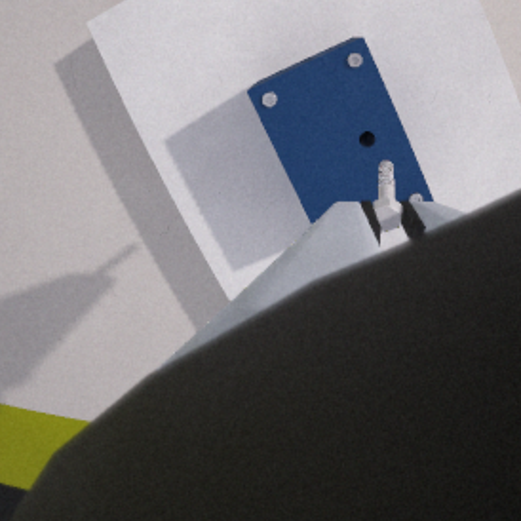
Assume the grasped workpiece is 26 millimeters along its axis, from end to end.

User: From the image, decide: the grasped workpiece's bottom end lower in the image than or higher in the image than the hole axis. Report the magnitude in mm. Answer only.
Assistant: 1 mm lower

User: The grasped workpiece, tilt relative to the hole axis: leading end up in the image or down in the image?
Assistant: up

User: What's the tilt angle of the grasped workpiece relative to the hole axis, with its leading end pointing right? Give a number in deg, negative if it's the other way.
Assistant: 7

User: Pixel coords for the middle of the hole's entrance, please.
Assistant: [367, 139]

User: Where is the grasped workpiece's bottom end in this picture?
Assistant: [385, 167]

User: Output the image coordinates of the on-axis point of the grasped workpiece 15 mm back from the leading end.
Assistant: [386, 194]

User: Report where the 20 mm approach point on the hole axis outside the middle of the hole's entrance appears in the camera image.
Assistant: [375, 153]

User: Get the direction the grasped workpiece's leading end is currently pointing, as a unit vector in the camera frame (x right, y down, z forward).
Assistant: [0.12, -0.39, 0.91]

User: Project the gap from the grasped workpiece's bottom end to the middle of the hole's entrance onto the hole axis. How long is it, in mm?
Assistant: Unclear from nearly end-on: roughly 31 to 49 mm. A side view would settle it.

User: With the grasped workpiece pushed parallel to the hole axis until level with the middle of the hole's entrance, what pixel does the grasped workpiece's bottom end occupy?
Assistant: [370, 141]
